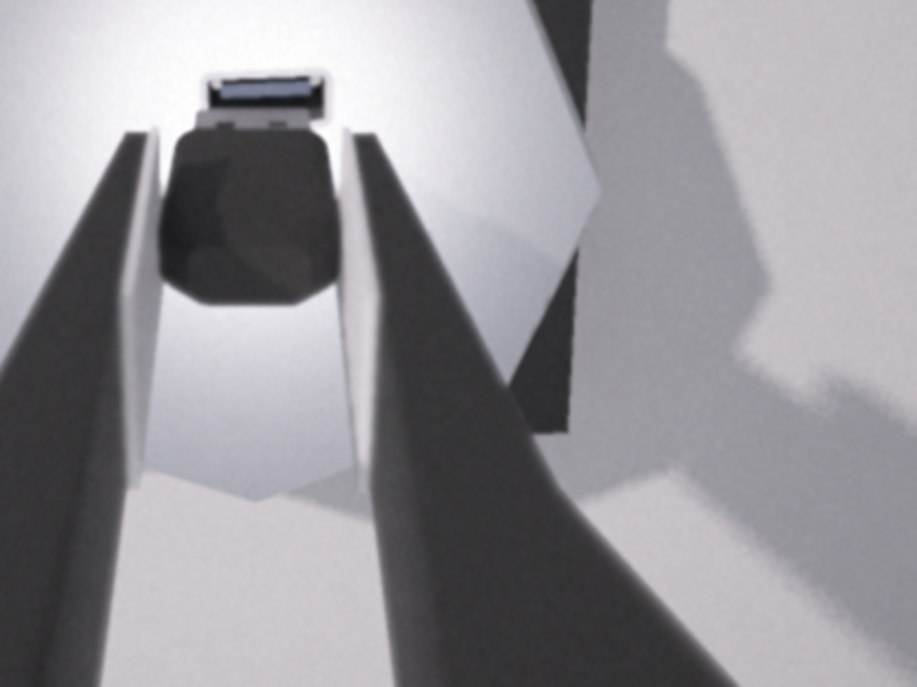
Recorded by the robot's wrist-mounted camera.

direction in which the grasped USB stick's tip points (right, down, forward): [0.01, -0.33, 0.94]
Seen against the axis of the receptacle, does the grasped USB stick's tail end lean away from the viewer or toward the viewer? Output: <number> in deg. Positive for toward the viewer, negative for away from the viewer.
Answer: +4
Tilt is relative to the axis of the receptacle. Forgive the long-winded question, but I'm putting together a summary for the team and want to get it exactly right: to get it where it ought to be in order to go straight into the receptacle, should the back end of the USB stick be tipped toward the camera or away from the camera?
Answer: Away
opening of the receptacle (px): (266, 99)
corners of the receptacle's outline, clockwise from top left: (205, 78), (325, 74), (326, 120), (208, 124)
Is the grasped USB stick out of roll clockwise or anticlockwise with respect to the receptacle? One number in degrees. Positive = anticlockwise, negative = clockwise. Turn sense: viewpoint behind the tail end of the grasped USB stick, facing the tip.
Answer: -3
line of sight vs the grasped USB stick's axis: 17°
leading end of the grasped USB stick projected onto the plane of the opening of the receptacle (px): (252, 115)
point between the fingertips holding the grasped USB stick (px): (250, 207)
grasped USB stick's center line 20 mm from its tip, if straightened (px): (251, 206)
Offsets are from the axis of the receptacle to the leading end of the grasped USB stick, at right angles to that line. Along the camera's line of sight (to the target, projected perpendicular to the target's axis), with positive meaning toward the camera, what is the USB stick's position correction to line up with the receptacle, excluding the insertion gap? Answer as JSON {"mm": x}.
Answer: {"mm": 1.7}
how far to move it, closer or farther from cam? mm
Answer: closer, 1.7 mm
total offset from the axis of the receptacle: 2.3 mm
